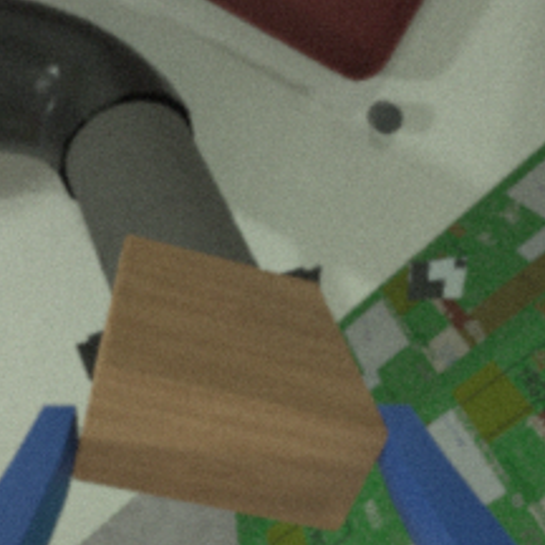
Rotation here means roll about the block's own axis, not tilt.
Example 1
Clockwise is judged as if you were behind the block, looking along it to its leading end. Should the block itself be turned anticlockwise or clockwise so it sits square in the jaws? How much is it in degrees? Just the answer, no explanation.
anticlockwise, 16 degrees
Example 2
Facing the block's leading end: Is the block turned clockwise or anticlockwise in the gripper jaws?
anticlockwise
